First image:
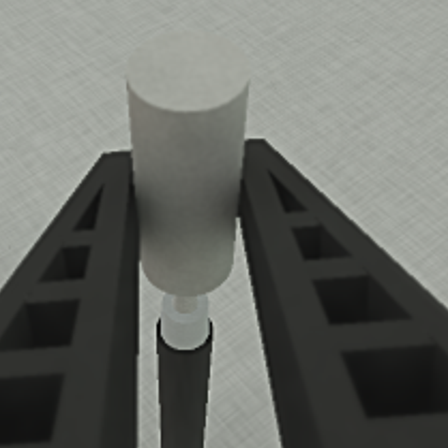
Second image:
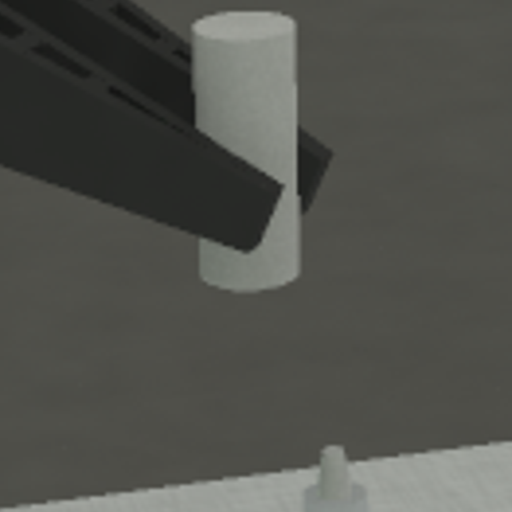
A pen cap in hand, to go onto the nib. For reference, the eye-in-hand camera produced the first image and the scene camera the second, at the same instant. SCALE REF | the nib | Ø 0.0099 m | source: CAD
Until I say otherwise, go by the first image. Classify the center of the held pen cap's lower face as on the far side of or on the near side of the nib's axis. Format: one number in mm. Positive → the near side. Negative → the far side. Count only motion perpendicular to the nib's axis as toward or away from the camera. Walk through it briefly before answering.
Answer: The first image: leading end at (186, 259), nib at (185, 284)
The second image: leading end at (249, 273), nib at (333, 450)
Let g be the gap along the axis, d the offset away from the first image's camera, and s the offset to the right in the first image
s ≈ 0.1 mm
In the first image it looks 3.7 mm out along the axis: 0.54 g + 0.84 d = 3.7
In the second image it looks 24.8 mm out along the axis: 0.92 g - 0.18 d - 0.36 s = 24.8
Solving: g = 24.7 mm, d = -11.5 mm
So: +11.5
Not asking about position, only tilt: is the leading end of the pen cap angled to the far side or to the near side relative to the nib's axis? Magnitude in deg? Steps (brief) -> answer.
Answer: If it were straight, the pen cap would be seen about 35° from end-on
It's seen about 36° from end-on
Its rear end leans 36 - 35 = 1° to the far side, so its leading end points to the near side
So: 1° to the near side
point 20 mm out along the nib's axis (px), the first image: (187, 217)
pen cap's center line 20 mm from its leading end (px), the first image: (187, 166)
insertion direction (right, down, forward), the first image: [0.02, 0.59, 0.81]
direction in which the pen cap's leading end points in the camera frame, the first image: [0.03, 0.61, 0.79]
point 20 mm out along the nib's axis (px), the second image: (327, 316)
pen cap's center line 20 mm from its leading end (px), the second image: (246, 136)
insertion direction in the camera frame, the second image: [0.10, 0.92, 0.37]
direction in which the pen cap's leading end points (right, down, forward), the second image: [0.07, 0.92, 0.38]
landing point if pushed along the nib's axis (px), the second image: (258, 438)
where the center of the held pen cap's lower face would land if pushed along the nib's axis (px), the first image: (185, 339)
